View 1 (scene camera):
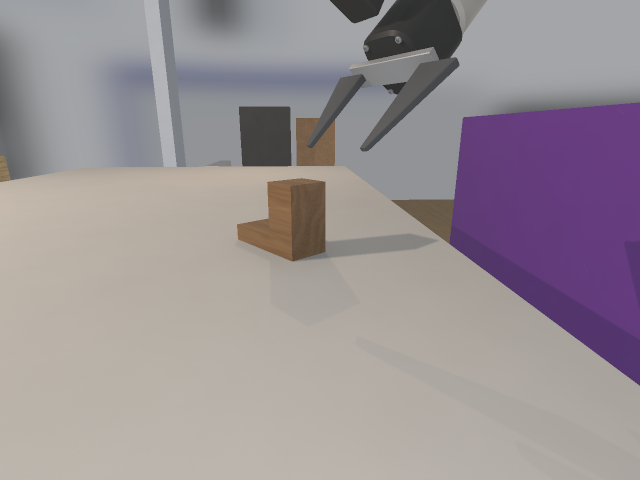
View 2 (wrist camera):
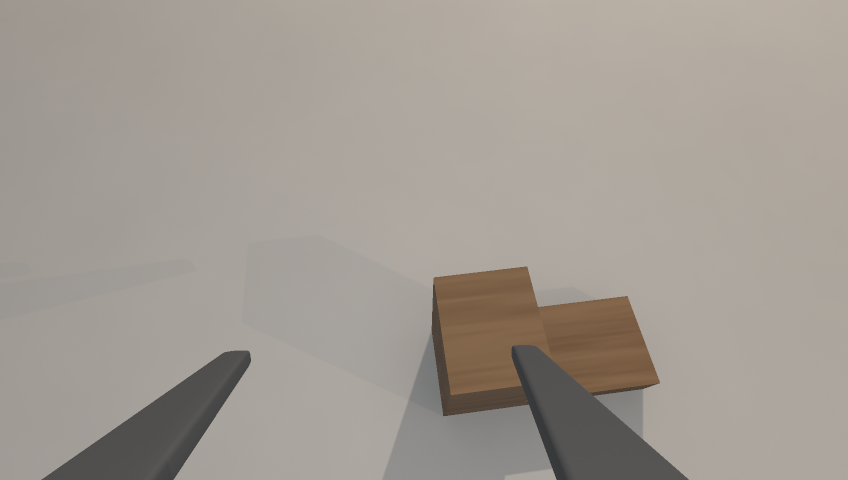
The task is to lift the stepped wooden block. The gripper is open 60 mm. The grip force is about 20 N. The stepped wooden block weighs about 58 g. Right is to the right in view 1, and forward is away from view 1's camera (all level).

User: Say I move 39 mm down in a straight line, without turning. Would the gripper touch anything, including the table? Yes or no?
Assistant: Yes
